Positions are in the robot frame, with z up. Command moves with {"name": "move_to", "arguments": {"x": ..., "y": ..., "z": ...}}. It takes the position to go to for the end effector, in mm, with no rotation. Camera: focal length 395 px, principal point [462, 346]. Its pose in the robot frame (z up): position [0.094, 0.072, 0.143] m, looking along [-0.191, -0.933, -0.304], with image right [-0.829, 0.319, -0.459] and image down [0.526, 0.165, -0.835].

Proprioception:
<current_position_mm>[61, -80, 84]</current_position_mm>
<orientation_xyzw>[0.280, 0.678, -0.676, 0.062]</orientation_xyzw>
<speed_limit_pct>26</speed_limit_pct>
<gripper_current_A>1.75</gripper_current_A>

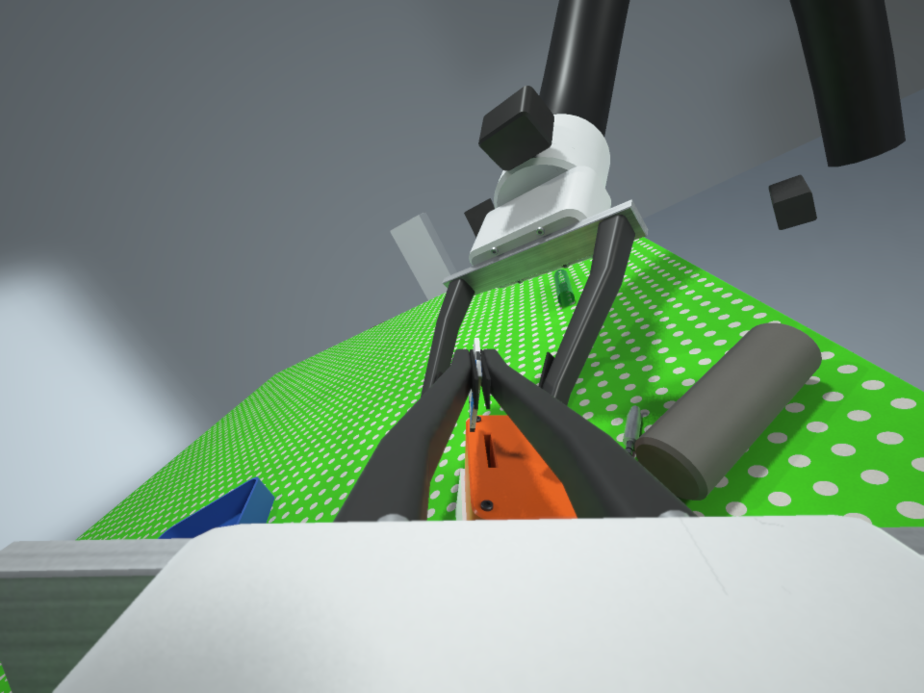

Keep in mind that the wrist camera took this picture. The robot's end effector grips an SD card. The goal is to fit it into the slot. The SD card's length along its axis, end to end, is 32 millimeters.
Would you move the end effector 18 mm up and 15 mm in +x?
{"name": "move_to", "arguments": {"x": 76, "y": -80, "z": 102}}
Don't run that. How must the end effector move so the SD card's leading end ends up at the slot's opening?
{"name": "move_to", "arguments": {"x": 64, "y": -71, "z": 68}}
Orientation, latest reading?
[0.280, 0.678, -0.676, 0.062]
